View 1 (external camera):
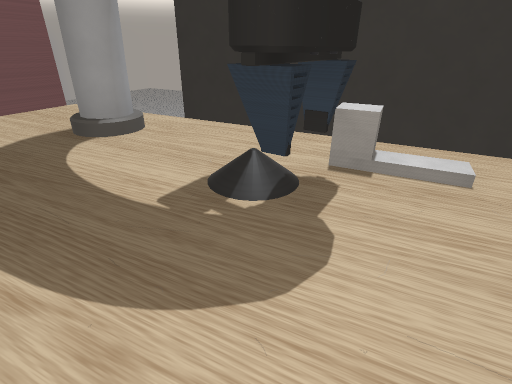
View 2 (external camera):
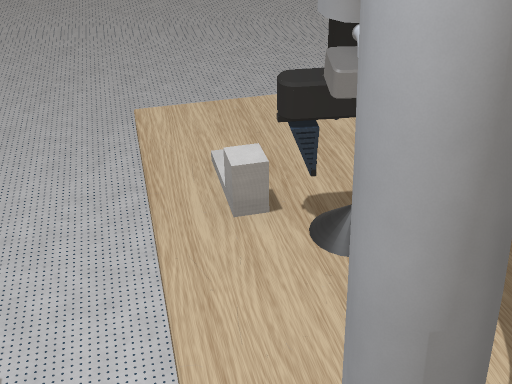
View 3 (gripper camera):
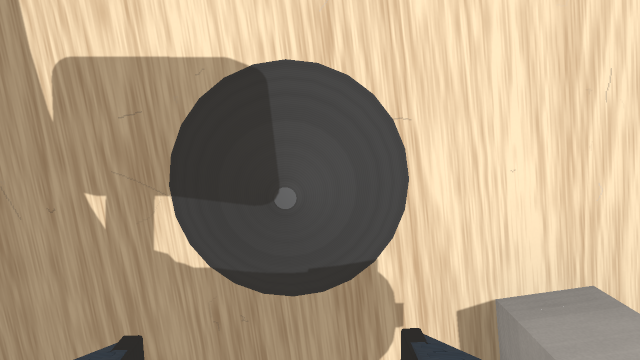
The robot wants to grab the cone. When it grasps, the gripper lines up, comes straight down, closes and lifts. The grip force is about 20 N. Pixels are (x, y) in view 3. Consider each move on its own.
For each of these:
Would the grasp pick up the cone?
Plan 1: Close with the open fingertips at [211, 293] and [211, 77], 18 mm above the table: No.
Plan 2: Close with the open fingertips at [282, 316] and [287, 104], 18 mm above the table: No.
